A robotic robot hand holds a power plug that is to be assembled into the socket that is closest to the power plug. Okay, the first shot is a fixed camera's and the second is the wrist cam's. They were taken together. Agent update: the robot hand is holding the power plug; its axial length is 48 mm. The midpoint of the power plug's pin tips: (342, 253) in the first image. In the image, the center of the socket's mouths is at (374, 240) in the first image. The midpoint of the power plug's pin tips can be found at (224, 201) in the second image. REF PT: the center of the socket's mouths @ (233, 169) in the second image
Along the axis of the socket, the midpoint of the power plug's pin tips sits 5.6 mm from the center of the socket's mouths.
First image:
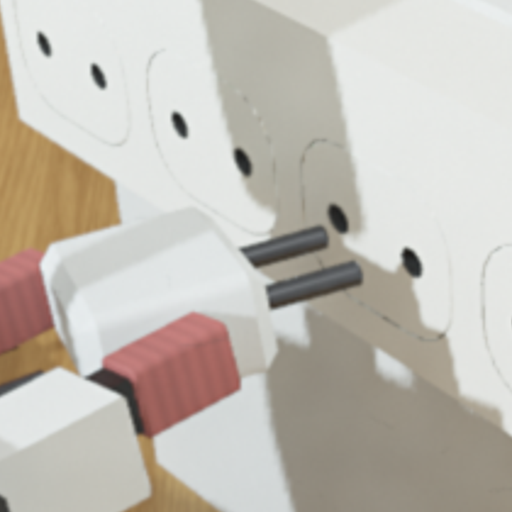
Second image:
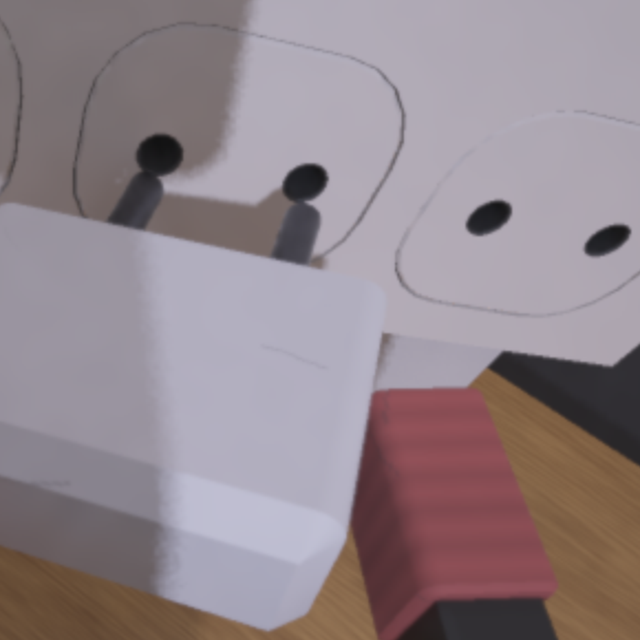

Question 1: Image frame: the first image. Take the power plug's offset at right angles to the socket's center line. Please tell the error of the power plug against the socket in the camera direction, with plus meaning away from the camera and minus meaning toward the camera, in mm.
+1.7 mm

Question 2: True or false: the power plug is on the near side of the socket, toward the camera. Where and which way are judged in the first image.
False

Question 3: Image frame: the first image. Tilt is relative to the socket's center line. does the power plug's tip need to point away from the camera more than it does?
yes

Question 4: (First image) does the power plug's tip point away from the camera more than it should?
no

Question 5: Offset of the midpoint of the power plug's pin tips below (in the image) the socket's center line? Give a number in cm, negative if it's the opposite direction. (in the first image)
-0.05

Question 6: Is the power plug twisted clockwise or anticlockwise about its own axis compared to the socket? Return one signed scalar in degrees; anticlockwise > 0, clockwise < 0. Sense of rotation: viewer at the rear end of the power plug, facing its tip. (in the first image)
13
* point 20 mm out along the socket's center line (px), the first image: (281, 289)
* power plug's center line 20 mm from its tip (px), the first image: (228, 285)
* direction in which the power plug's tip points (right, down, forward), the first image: [0.95, -0.27, 0.17]
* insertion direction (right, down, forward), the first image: [0.79, -0.42, 0.46]
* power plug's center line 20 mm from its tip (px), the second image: (176, 310)
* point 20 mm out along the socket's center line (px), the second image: (255, 283)
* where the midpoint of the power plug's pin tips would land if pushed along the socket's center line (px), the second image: (219, 172)
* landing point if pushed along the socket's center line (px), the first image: (368, 240)
